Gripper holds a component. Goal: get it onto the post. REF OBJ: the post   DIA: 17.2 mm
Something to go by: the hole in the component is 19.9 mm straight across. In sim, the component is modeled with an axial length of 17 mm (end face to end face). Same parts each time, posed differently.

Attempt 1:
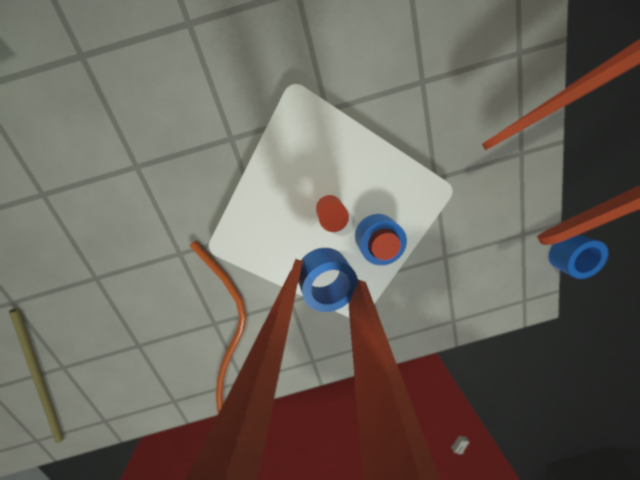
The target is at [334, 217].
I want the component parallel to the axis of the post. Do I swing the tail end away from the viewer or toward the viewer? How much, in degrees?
6° toward
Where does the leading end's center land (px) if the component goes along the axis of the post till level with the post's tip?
[320, 261]
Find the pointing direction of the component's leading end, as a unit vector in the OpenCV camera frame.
[-0.24, -0.38, 0.89]
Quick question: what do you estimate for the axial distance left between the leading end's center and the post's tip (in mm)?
12.4

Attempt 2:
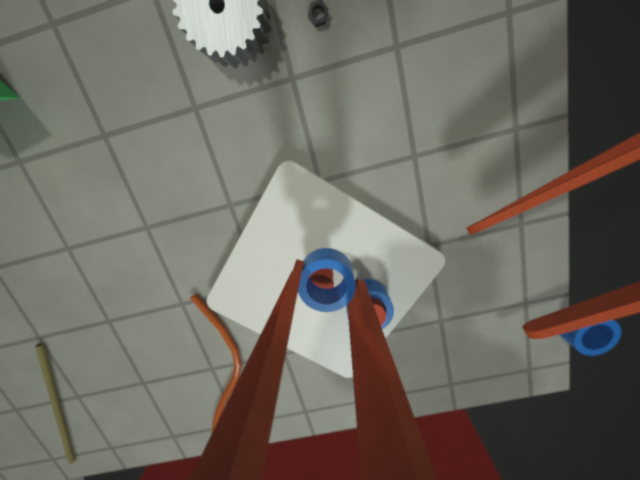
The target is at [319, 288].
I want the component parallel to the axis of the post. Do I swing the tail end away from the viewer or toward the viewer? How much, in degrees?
0°
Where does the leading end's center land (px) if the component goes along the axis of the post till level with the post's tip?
[326, 268]
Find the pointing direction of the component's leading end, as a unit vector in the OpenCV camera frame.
[0.03, -0.31, 0.95]
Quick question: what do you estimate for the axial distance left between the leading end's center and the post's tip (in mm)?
4.7

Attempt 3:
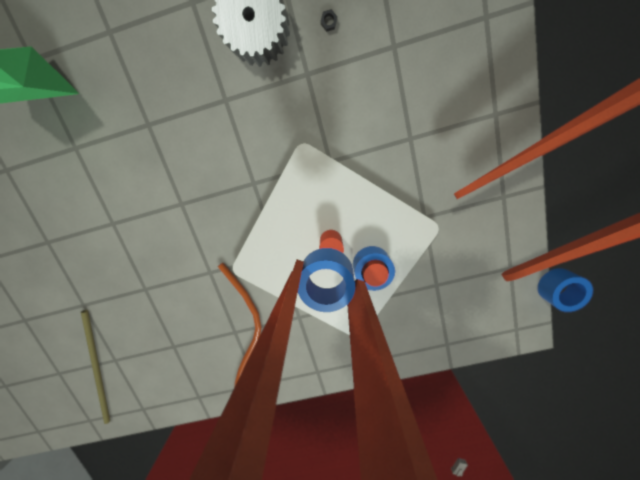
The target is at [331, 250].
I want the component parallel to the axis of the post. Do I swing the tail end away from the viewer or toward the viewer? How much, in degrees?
3° toward
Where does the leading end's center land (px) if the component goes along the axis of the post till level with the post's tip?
[326, 248]
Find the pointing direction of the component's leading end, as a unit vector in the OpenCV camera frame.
[0.05, -0.34, 0.94]
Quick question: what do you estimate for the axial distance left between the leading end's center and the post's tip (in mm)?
40.3

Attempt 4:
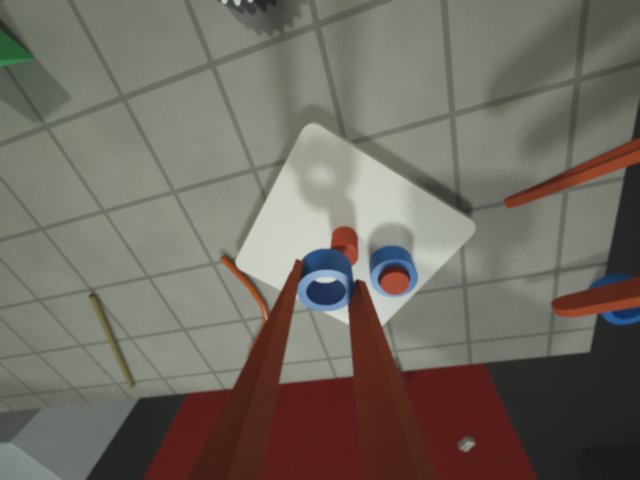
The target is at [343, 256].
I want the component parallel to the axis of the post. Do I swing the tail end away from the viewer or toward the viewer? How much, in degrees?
6° toward
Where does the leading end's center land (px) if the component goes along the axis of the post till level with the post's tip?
[327, 255]
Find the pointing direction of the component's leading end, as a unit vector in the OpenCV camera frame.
[-0.01, -0.57, 0.82]
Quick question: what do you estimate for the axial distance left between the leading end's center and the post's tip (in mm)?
13.8
